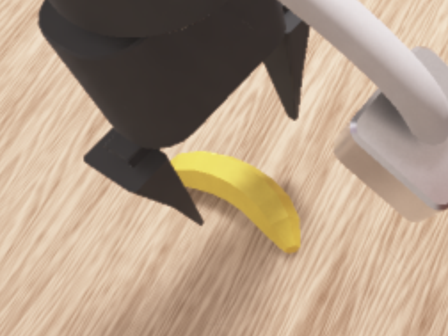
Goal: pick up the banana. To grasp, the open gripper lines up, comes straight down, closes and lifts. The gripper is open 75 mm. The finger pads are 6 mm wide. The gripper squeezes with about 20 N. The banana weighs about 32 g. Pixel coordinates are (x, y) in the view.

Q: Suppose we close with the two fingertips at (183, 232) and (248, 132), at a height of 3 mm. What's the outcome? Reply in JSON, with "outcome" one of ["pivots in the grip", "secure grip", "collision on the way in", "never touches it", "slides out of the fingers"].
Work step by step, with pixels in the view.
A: Way in: clear.
The fingers overlap it by 20 mm from their tips.
Width at the pads: 26 mm
Once gripped, the pads press on it about 5° from head-on.
Weight: about 32 g
Center of mass: (237, 188), 18 mm horizontally from the middle of where it's gripped
The pads can hold that.
Answer: {"outcome": "secure grip"}
